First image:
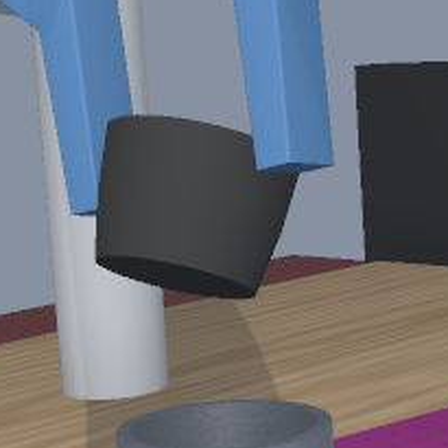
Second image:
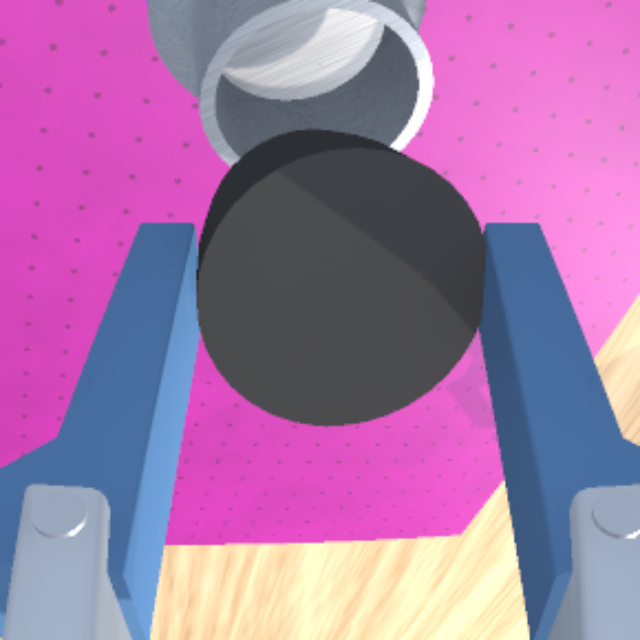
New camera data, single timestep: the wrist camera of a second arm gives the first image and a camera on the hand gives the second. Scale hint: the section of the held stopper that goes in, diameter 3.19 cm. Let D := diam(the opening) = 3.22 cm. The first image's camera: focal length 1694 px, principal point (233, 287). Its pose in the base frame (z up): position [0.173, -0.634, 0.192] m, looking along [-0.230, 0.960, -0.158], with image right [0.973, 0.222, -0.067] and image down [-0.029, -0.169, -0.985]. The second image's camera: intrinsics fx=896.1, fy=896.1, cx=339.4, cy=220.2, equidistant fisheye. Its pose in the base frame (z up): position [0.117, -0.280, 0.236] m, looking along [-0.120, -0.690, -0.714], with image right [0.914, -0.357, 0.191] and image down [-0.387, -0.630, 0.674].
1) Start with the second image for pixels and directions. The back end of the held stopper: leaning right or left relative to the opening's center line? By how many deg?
7 deg right
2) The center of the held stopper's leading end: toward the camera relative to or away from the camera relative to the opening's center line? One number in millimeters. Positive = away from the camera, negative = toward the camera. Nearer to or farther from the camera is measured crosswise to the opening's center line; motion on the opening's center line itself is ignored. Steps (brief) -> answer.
The second image: leading end at (309, 229), opening at (318, 99)
The first image: leading end at (175, 278), opening at (223, 424)
Let g be the gap along the axis, d the offset away from the second image's camera, and s the offset to the right in the second image
s ≈ -6.2 mm
In the second image it looks 16.4 mm out along the axis: 0.6 g + 0.8 d + 0.03 s = 16.4
In the first image it looks 25.0 mm out along the axis: 0.97 g - 0.21 d - 0.1 s = 25.0
Solving: g = 25.5 mm, d = 1.6 mm
Answer: 1.6
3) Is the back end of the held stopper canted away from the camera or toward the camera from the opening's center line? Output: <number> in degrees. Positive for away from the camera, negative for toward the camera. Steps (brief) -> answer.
If it were straight, the held stopper would be seen about 45° from end-on
It's seen about 22° from end-on
Its back end leans 45 - 22 = 23° toward the camera, so its leading end points away from the camera
Answer: -23
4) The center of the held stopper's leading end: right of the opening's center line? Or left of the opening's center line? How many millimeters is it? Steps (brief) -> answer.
Leading end at (309, 229), opening at (318, 99)
Gap along the axis ≈ 25.5 mm
Pushed straight in, it lands at (282, 118)
Its miss has a component of 40.2 px left
Scale that way ≈ 6.44 px/mm
Offset = 40.2 / 6.44 = 6.2 mm
Answer: 6.2 mm left
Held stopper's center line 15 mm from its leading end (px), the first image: (194, 192)
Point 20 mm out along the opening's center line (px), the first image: (215, 308)
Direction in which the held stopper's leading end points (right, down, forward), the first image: [-0.21, 0.97, -0.16]
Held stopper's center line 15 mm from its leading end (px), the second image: (333, 270)
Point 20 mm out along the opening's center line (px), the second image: (343, 182)
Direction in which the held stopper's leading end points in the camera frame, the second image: [-0.22, -0.31, 0.92]
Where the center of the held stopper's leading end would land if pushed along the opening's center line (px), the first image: (186, 426)
